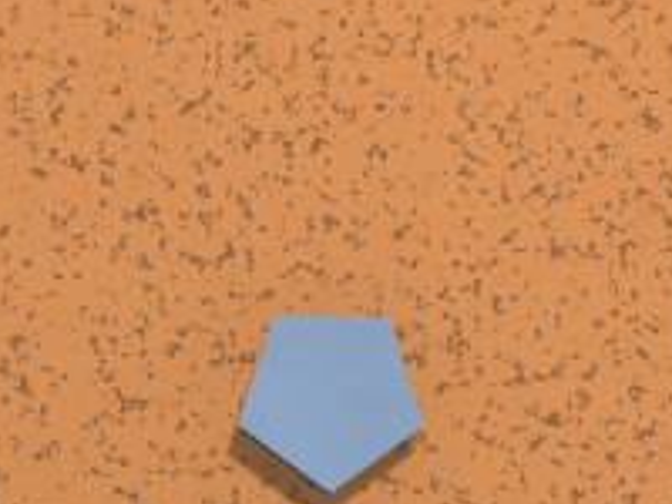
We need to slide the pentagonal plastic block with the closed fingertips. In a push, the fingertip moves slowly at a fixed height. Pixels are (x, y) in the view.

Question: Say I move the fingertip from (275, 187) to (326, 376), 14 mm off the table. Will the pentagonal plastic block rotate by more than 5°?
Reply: No
